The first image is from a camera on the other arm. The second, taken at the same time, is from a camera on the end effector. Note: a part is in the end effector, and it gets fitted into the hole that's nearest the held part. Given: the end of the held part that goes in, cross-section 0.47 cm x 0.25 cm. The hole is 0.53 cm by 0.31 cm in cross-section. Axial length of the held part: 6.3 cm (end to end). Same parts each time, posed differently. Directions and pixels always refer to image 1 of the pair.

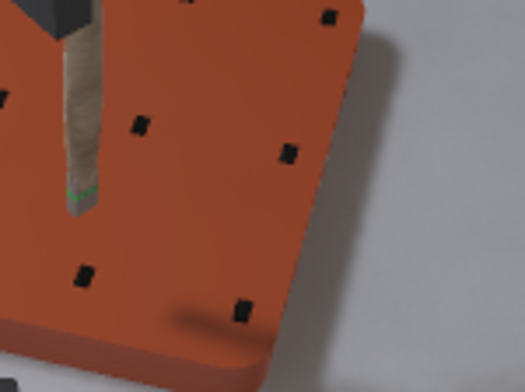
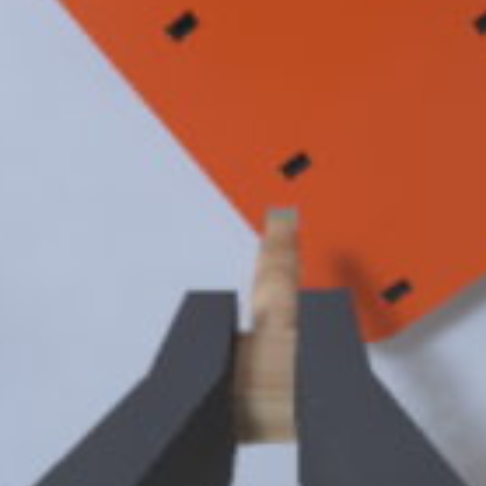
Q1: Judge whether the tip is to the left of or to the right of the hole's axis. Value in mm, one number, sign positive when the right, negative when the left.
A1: -1

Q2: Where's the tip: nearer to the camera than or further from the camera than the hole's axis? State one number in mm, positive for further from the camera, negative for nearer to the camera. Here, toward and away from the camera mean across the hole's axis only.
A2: -2

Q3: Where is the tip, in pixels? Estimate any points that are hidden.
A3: (81, 207)

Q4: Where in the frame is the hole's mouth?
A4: (84, 276)

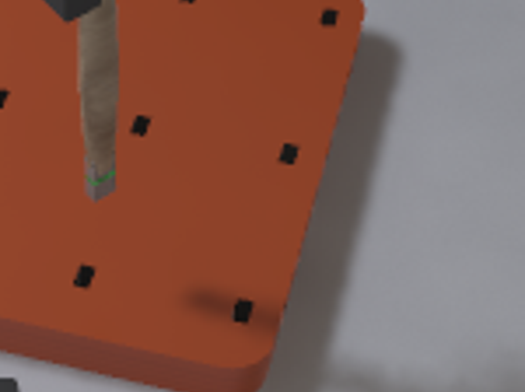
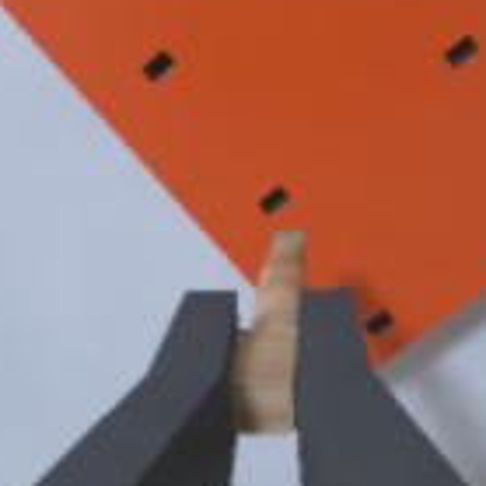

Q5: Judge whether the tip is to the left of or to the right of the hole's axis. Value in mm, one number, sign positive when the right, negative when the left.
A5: 3

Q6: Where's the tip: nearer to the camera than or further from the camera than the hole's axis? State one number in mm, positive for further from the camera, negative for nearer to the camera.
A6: 2

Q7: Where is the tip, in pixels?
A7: (101, 192)

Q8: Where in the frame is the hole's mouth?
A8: (84, 276)
